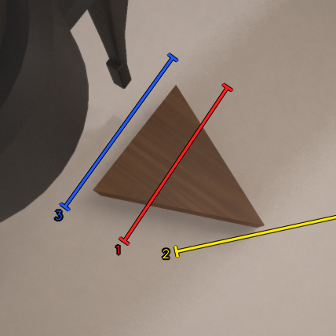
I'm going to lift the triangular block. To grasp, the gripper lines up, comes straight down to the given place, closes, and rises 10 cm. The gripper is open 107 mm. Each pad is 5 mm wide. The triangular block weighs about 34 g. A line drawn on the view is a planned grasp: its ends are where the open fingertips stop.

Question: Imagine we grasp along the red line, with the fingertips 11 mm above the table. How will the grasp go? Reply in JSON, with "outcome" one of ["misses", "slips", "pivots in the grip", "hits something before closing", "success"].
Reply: {"outcome": "success"}
